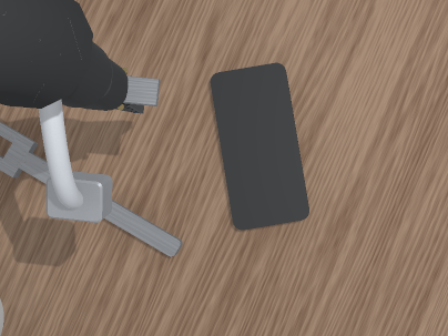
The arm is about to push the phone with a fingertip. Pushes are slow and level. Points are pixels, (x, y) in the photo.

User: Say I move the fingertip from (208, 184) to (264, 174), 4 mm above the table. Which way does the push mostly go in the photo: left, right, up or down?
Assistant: right

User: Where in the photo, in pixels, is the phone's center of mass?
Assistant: (260, 146)

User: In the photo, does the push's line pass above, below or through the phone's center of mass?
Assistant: Below it

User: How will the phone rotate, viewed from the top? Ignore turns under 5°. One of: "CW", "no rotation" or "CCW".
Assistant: CCW
